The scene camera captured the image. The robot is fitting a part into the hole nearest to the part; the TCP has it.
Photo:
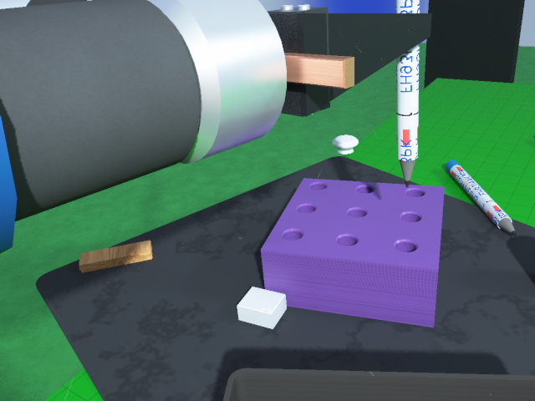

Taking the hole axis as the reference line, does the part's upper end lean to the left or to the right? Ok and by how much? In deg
2° left
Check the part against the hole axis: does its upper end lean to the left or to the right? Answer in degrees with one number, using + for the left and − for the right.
2
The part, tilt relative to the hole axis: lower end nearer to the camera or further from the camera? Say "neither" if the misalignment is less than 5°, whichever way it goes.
neither
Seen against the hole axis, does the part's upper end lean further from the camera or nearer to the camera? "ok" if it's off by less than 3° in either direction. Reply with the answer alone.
ok
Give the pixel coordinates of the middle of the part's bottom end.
(407, 186)
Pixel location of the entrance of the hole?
(405, 245)
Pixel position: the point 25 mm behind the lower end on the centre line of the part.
(407, 149)
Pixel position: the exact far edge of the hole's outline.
(406, 240)
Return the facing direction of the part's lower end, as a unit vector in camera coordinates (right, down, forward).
[0.12, 0.88, 0.45]
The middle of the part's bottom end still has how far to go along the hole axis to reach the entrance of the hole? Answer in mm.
42.9 mm
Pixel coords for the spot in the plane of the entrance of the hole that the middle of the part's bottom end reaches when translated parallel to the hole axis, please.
(404, 245)
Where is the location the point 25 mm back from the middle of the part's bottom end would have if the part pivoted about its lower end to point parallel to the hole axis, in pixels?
(408, 149)
